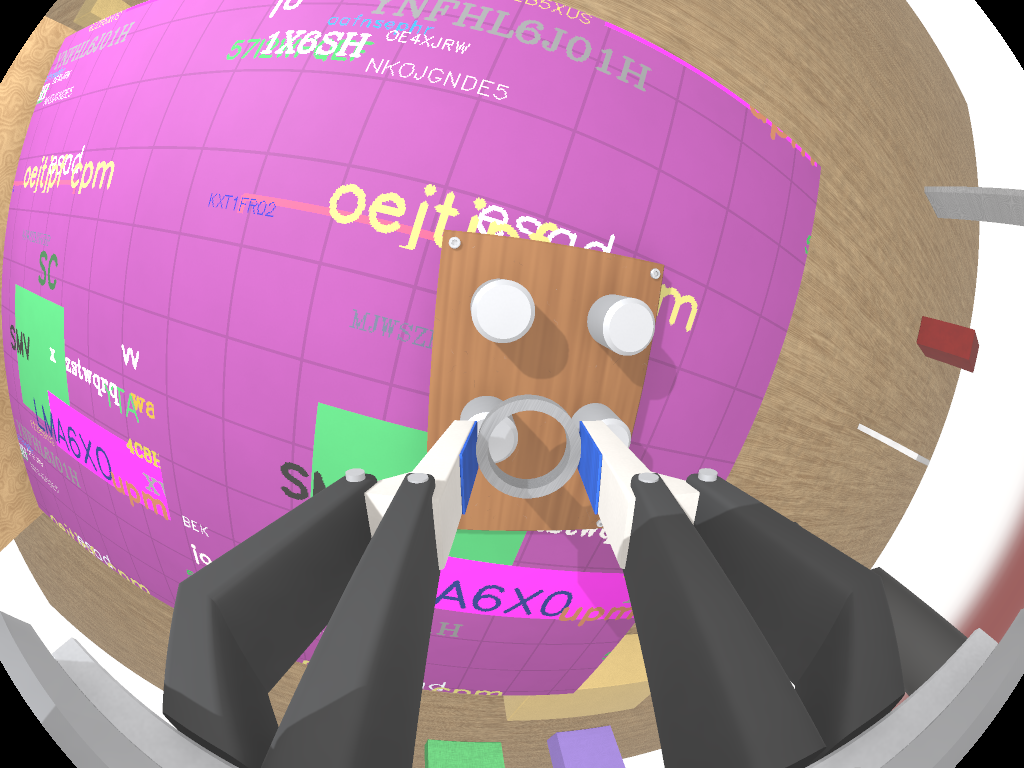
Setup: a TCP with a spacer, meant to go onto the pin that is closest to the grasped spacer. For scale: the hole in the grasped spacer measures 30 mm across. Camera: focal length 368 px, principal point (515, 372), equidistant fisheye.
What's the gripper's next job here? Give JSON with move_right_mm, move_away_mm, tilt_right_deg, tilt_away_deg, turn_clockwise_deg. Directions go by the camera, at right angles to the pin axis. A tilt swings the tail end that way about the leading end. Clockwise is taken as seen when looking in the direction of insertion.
{"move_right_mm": -14.4, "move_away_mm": 1.7, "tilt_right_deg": 4, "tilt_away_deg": 10, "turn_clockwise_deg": 0}

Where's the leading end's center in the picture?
(527, 443)

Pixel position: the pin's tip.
(489, 440)

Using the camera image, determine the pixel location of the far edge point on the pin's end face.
(495, 461)

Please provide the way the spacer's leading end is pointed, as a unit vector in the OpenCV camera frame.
[-0.03, -0.12, 0.99]

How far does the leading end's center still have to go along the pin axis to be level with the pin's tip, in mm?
13.7 mm

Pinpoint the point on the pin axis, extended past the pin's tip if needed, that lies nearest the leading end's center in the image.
(492, 456)

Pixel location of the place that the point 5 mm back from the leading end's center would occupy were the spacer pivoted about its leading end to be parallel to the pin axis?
(529, 449)

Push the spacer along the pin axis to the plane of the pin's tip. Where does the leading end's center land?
(522, 428)

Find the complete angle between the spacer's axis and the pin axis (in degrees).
11°
